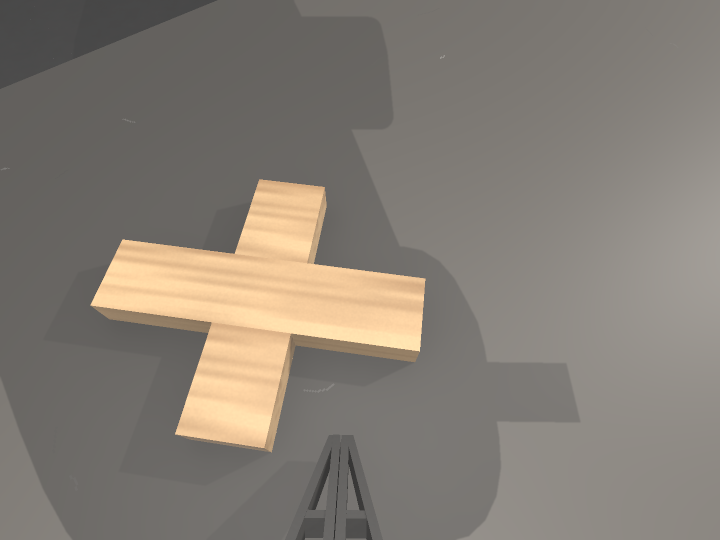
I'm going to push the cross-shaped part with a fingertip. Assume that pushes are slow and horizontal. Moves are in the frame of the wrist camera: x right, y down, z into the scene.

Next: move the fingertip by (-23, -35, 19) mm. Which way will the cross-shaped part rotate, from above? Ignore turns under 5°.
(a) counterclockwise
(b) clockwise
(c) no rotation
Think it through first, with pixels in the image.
The push goes from (341, 443) to (267, 298).
In the image, it goes mostly up.
The center of mass is at (264, 299).
The push's line passes through the center of mass.
Pushing up, through the center of mass, slides it with almost no turn.
Answer: c

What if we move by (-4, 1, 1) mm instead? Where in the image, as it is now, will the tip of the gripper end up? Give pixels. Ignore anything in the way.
(324, 445)
